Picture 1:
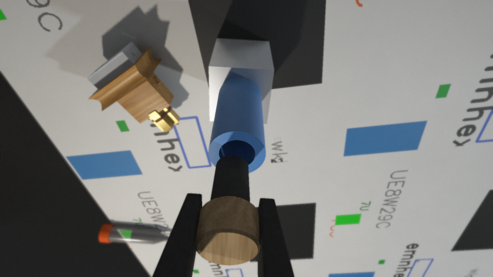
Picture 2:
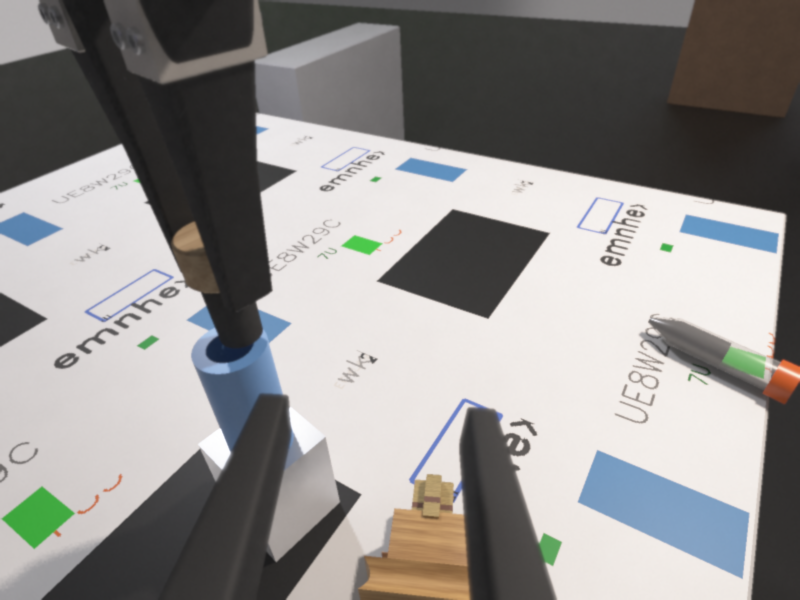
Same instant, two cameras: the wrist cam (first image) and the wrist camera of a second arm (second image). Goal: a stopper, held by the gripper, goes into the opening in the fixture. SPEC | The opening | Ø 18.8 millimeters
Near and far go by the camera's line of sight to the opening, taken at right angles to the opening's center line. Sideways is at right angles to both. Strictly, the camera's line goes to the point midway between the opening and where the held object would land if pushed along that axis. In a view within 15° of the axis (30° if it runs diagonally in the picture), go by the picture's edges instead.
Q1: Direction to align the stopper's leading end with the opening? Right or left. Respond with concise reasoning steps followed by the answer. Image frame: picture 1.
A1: Leading end at (232, 167), opening at (237, 154)
Gap along the axis ≈ 4.3 mm
Pushed straight in, it lands at (232, 161)
Its miss has a component of 4.1 px left
Scale that way ≈ 1.92 px/mm
Offset = 4.1 / 1.92 = 2.1 mm
Final answer: Right
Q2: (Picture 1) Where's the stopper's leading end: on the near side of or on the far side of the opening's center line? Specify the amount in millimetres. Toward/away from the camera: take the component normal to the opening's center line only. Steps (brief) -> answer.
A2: Picture 1: leading end at (232, 167), opening at (237, 154)
Picture 2: leading end at (241, 333), opening at (229, 346)
Let g be the gap along the axis, d the offset away from picture 1's camera, and s the offset to the right in picture 1
s ≈ -2.1 mm
In picture 1 it looks 6.8 mm out along the axis: 0.65 g + 0.76 d + 0.01 s = 6.8
In picture 2 it looks 5.7 mm across the axis (right is positive): 0.94 d - 0.35 s = 5.7
Solving: g = 4.3 mm, d = 5.3 mm
Final answer: 5.3 mm to the far side
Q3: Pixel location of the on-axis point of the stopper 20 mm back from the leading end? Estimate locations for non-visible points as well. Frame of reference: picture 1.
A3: (230, 197)
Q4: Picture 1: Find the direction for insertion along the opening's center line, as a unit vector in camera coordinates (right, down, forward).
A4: [0.02, -0.62, 0.78]
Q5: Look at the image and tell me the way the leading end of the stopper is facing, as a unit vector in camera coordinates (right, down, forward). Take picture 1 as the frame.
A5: [0.01, -0.62, 0.79]
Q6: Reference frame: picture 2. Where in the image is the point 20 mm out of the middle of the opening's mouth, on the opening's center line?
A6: (216, 307)
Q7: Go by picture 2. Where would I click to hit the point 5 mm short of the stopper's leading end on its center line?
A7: (238, 324)
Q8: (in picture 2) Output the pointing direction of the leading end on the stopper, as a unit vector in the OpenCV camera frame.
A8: [0.05, 0.78, 0.62]
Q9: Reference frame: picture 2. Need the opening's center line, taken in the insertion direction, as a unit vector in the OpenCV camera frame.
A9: [0.05, 0.78, 0.62]
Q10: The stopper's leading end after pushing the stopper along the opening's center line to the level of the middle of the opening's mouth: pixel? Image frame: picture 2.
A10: (244, 341)
